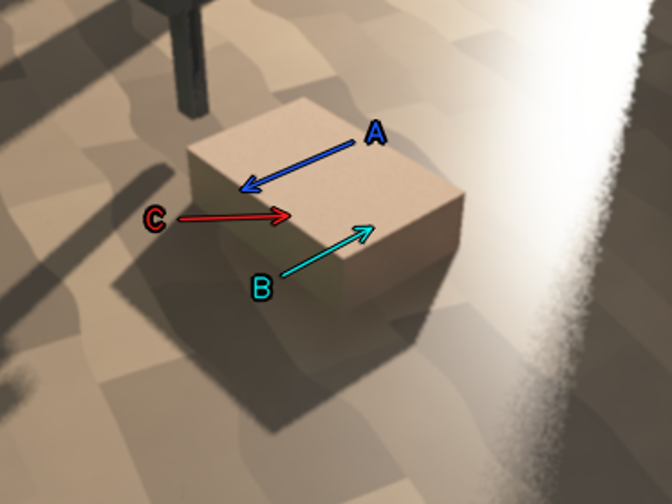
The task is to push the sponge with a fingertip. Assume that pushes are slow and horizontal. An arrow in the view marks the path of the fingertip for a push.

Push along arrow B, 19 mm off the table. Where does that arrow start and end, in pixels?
From [282, 275] to [371, 228]

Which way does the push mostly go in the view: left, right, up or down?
right

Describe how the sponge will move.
It slides, and turns counterclockwise by about 25° (seen from above).
